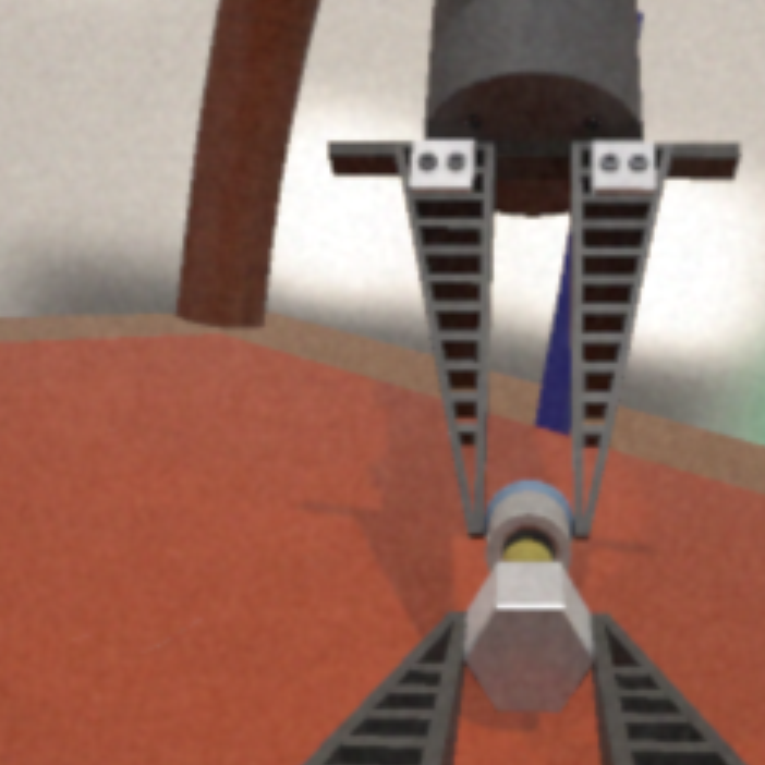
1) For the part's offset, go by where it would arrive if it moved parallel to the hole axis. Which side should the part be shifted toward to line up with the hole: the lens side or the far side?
the far side
